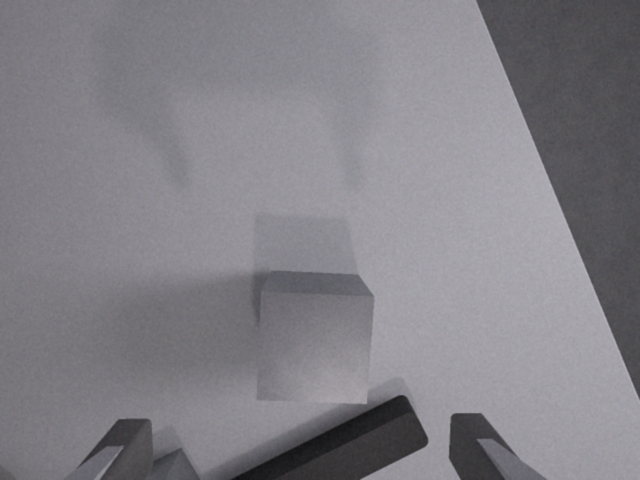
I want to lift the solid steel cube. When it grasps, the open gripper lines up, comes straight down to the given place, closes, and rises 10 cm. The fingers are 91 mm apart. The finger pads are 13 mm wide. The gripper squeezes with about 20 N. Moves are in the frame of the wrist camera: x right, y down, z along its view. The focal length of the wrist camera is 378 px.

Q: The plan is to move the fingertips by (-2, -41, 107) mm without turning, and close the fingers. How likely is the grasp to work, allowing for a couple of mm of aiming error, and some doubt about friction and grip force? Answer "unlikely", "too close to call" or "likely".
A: too close to call

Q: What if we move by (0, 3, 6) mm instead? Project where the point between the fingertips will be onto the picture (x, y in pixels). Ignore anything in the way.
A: (304, 438)
